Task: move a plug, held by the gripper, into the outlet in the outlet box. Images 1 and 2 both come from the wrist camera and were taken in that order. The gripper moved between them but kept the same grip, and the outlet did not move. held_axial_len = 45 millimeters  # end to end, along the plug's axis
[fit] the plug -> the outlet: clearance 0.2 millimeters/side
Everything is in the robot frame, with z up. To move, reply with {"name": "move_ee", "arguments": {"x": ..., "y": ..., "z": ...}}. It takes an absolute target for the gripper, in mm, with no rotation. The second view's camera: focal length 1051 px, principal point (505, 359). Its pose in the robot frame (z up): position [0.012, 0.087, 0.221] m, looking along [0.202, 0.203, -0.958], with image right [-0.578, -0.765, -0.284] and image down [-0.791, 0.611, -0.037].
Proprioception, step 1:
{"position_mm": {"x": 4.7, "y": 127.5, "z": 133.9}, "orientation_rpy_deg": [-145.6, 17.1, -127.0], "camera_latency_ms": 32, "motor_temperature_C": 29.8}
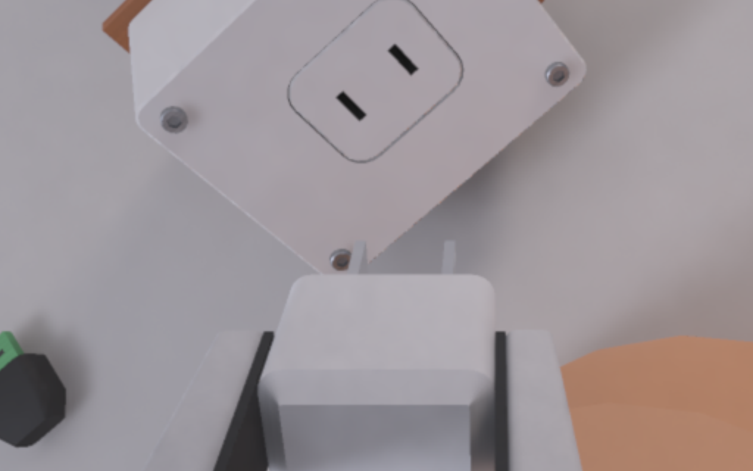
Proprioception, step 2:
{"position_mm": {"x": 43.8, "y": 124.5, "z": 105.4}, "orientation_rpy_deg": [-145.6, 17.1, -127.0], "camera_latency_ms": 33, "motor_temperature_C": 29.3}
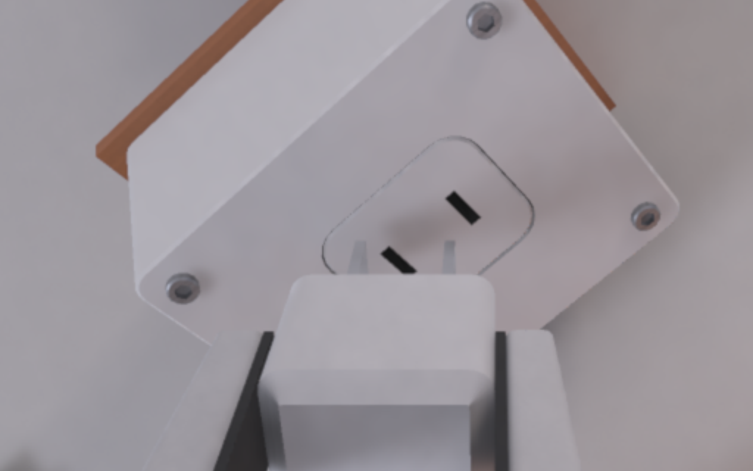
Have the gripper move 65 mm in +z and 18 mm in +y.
{"name": "move_ee", "arguments": {"x": 43.8, "y": 142.5, "z": 170.4}}

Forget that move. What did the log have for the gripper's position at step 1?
{"x": 4.7, "y": 127.5, "z": 133.9}

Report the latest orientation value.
[-145.6, 17.1, -127.0]
